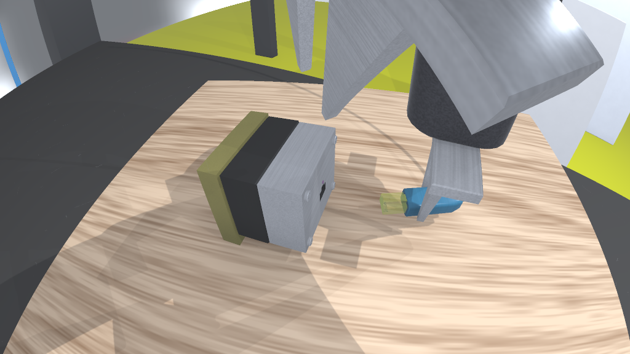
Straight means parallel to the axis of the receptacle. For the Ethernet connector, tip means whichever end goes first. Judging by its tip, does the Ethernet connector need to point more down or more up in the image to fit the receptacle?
up
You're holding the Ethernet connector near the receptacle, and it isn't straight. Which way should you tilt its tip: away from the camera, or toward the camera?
away
